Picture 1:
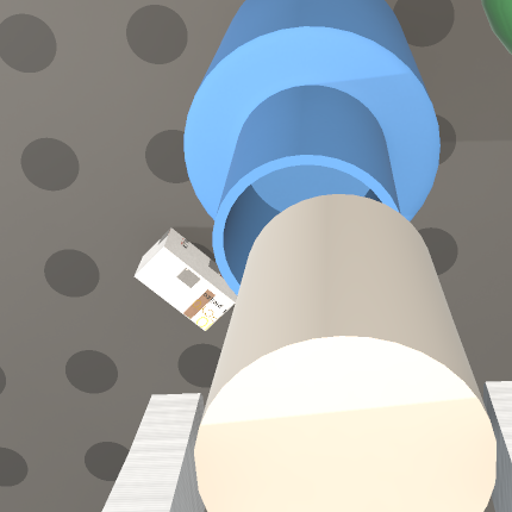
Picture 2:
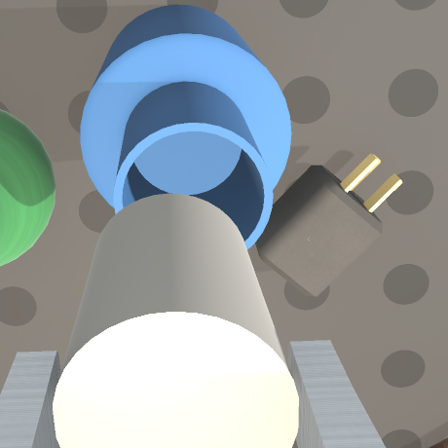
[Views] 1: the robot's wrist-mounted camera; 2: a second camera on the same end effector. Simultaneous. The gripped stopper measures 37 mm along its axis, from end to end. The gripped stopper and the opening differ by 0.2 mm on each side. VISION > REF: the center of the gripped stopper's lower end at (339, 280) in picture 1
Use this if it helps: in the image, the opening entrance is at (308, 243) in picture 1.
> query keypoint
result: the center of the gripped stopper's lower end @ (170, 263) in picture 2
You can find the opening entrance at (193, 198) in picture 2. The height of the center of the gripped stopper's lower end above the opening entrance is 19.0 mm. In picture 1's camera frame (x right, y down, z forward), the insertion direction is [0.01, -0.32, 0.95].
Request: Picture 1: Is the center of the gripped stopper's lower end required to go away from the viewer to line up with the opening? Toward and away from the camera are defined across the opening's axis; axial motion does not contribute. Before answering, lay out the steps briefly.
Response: Picture 1: leading end at (339, 280), opening at (308, 243)
Picture 2: leading end at (170, 263), opening at (193, 198)
Let g be the gap along the axis, d the offset away from picture 1's camera, and s the offset to the right in picture 1
s ≈ 5.1 mm
In picture 1 it looks 5.4 mm out along the axis: 0.5 g + 0.86 d - 0.03 s = 5.4
In picture 2 it looks 11.3 mm out along the axis: 0.41 g - 0.91 d - 0.12 s = 11.3
Solving: g = 18.9 mm, d = -4.6 mm
=> Yes
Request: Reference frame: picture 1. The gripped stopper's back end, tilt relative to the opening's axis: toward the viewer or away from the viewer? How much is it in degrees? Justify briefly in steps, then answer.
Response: If it were straight, the gripped stopper would be seen about 33° from end-on
It's seen about 31° from end-on
Its back end leans 33 - 31 = 2° toward the viewer, so its leading end points away from the viewer
=> Toward, 2°
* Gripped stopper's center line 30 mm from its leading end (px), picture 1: (343, 420)
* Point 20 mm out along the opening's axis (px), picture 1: (305, 310)
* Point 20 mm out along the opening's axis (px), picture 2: (198, 243)
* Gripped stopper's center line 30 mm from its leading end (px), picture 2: (174, 379)
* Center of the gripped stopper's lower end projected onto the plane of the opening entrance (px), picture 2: (169, 218)
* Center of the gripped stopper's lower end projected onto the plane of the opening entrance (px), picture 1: (337, 219)
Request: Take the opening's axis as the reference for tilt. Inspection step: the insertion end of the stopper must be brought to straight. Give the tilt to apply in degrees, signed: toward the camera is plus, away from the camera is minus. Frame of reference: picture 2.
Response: -2°
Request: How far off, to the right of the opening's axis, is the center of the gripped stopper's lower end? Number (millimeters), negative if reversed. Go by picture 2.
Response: -5.4
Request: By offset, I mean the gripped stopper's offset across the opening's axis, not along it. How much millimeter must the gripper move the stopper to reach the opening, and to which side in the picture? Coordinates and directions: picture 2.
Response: 5.4 mm to the right
